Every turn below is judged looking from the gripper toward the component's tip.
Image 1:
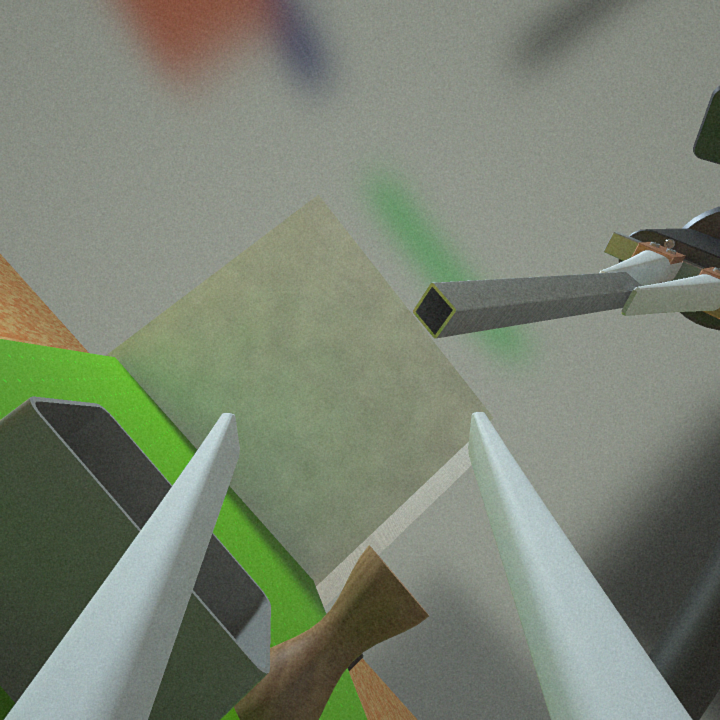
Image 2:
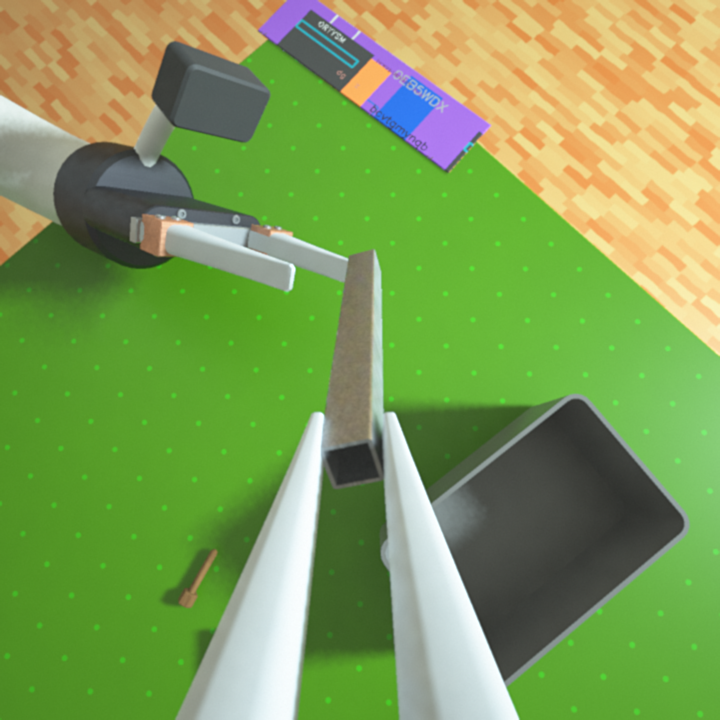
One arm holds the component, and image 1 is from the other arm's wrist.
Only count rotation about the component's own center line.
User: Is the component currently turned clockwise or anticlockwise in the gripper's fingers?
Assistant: anticlockwise
